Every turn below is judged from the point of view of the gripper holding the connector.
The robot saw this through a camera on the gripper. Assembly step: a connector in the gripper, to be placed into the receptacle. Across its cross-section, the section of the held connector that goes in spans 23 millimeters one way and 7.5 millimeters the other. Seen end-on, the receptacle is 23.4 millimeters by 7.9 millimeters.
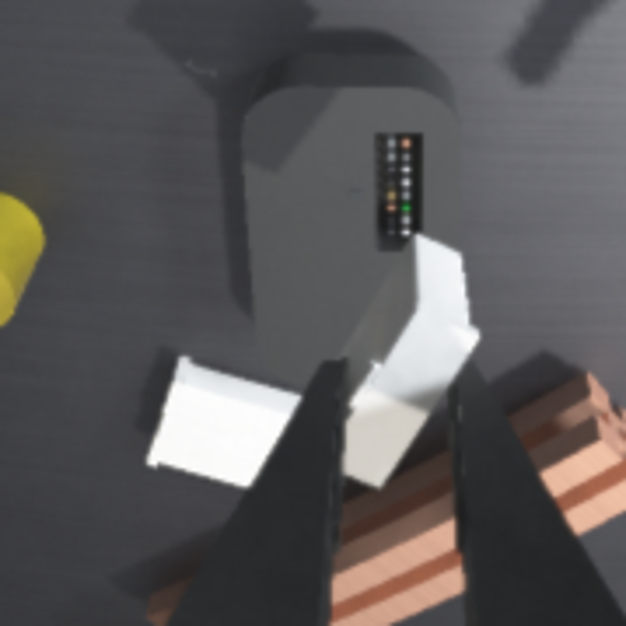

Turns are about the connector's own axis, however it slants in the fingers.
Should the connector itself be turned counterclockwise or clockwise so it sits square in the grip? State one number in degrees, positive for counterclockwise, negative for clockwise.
28
